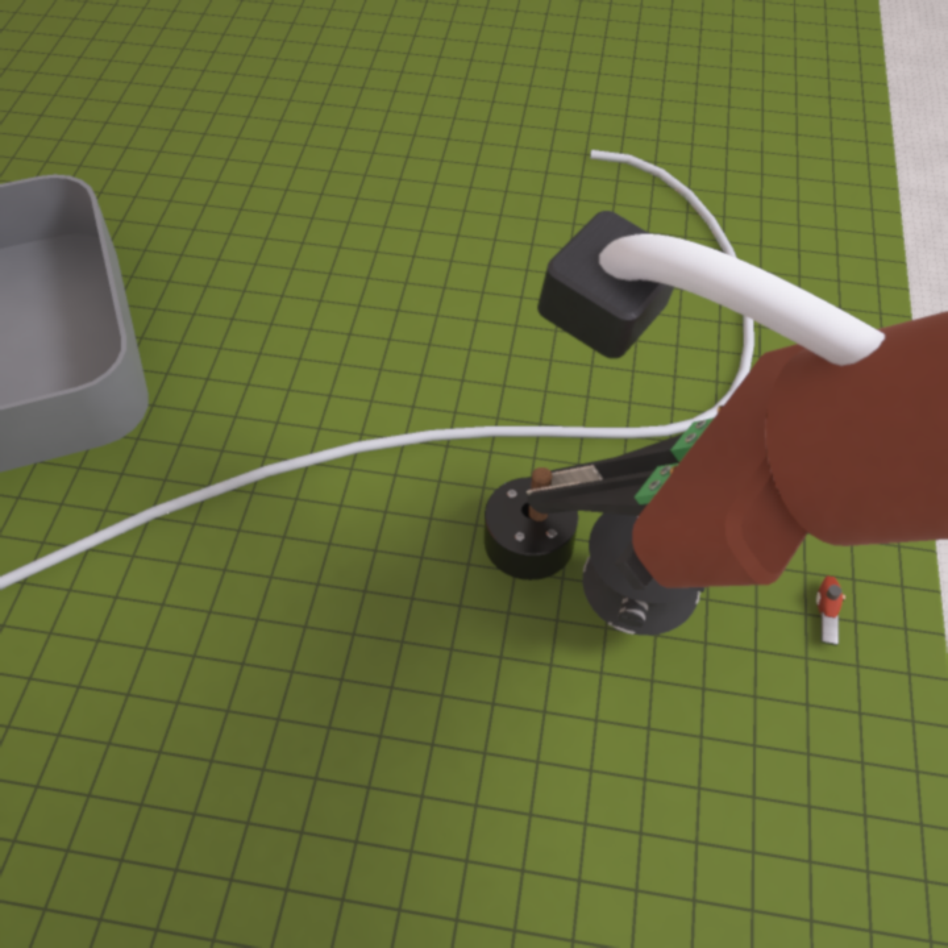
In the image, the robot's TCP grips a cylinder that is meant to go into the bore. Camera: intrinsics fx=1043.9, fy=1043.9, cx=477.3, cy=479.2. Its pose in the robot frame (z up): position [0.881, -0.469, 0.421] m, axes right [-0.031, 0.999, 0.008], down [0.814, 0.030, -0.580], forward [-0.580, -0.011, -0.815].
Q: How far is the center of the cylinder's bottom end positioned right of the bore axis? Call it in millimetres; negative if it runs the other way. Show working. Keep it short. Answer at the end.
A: Leading end at (538, 514), bore at (531, 510)
Gap along the axis ≈ 0.2 mm
Pushed straight in, it lands at (538, 514)
Its miss has a component of 7.8 px right
Scale that way ≈ 2.19 px/mm
Offset = 7.8 / 2.19 = 3.6 mm
=> 3.6
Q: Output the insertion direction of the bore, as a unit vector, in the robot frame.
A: [0.00, 0.00, -1.00]
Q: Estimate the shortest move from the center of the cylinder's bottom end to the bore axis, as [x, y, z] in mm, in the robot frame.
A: [-2.3, -3.4, 0.0]
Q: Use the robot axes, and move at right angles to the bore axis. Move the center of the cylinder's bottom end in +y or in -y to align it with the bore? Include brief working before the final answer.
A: Move right ≈ -3.5 mm, along [0.08, 1.00, 0.00]
Move away from the camera ≈ 2.0 mm, along [-1.00, 0.08, 0.00]
y: -3.5 × 1.0 + 2.0 × 0.08 = -3.3 mm
=> -y
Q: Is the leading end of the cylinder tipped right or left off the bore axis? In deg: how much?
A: 0°
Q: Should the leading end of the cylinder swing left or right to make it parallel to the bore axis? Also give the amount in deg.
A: 0°
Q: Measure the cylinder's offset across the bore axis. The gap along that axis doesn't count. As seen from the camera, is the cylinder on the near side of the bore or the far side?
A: near
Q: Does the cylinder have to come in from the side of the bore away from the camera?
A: No
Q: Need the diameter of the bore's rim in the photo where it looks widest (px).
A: 20
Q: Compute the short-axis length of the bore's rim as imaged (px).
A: 17
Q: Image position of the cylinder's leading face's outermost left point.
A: (531, 513)
